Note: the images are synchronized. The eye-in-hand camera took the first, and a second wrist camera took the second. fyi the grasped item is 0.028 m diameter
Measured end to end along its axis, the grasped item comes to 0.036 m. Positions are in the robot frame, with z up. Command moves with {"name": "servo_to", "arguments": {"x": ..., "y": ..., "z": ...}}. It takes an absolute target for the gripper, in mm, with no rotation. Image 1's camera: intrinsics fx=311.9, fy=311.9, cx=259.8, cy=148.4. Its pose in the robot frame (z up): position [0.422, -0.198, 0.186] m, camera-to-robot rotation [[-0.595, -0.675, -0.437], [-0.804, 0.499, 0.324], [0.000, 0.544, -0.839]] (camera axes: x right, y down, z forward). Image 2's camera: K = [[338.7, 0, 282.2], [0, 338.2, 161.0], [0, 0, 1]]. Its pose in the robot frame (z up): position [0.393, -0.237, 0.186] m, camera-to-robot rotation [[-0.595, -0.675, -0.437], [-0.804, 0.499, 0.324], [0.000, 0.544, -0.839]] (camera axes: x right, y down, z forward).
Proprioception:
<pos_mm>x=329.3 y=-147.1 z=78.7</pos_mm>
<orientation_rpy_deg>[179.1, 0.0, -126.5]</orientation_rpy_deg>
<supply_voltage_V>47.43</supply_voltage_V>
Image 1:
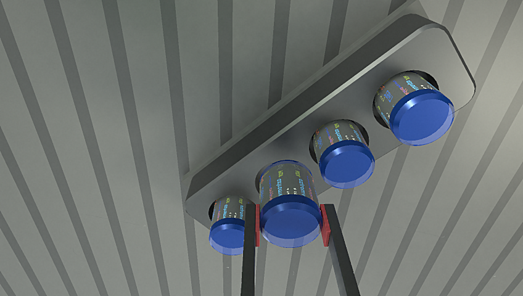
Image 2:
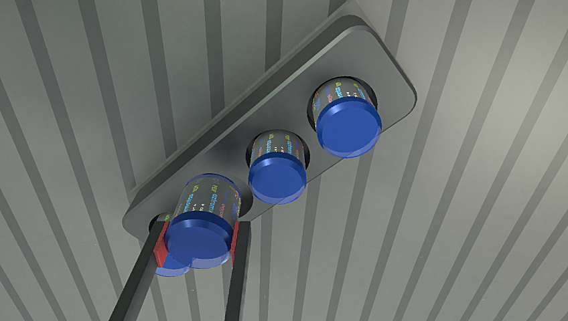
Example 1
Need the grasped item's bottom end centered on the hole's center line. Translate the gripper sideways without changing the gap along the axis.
{"name": "servo_to", "arguments": {"x": 313.7, "y": -135.7, "z": 78.7}}
